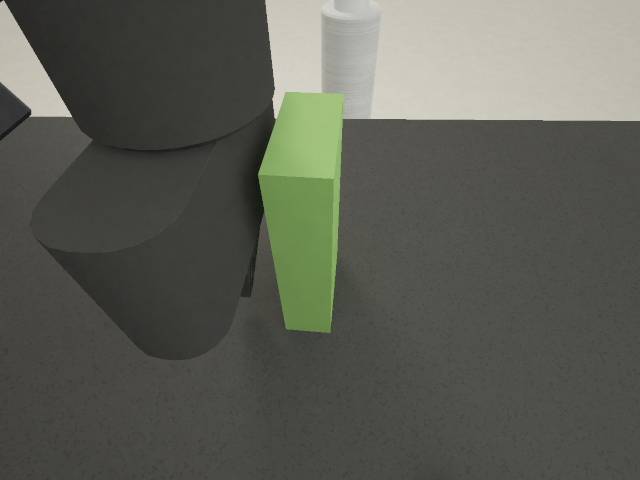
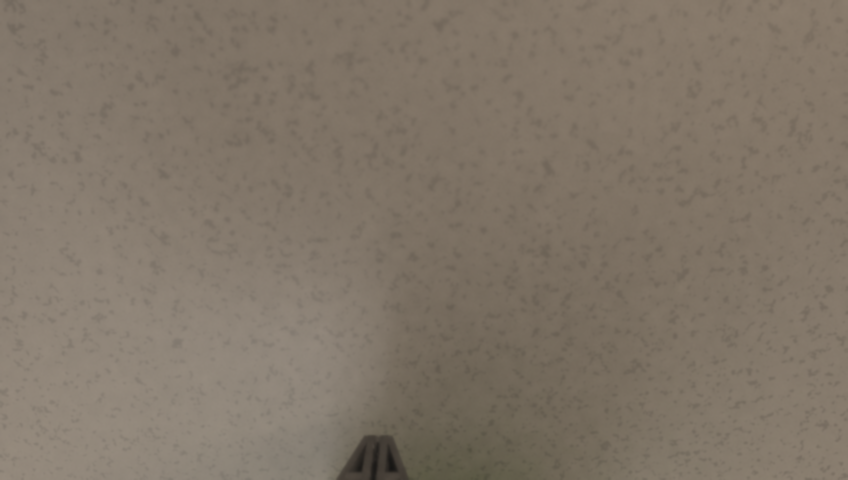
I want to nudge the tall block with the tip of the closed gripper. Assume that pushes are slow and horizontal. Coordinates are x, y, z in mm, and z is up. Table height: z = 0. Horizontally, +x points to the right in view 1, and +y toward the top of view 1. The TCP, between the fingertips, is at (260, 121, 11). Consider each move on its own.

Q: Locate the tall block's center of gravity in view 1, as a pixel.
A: (310, 227)

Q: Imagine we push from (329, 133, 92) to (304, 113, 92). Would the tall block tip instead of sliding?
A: Yes.

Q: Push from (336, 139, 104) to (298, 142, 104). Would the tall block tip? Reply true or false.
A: true
